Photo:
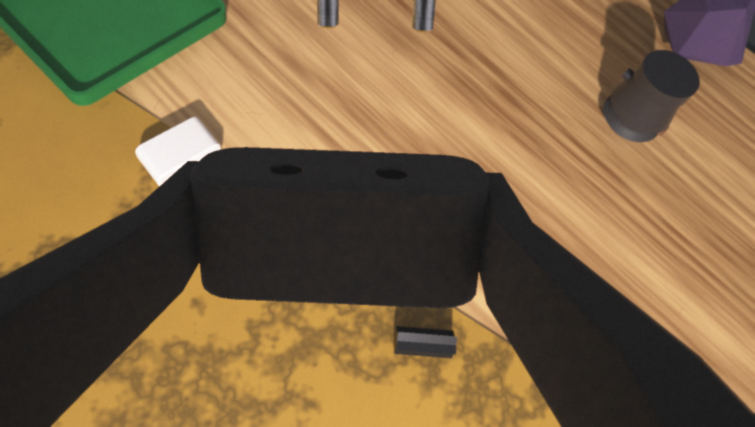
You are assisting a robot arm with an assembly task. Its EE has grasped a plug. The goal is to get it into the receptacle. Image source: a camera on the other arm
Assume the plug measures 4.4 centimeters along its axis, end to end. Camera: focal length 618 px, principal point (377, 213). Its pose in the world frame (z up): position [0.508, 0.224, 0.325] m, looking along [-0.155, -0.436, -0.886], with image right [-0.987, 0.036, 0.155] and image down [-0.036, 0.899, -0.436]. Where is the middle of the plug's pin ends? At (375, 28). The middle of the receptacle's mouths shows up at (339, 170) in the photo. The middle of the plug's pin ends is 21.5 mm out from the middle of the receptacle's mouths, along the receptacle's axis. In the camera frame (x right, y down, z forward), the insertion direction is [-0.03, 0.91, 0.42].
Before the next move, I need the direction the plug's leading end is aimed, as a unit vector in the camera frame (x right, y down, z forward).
[-0.04, 0.85, 0.53]

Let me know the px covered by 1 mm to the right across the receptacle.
5.6

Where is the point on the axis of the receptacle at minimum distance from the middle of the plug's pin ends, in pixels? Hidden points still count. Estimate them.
(340, 48)

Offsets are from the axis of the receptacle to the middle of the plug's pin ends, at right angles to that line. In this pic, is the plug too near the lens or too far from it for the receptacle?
Too far

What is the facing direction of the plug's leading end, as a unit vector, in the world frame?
[-0.08, 0.53, -0.85]

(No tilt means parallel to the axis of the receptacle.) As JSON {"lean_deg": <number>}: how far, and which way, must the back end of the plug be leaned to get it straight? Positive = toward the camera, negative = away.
{"lean_deg": -7}

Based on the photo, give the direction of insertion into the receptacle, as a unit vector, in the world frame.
[-0.07, 0.63, -0.77]

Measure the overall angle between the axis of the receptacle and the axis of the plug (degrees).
7°
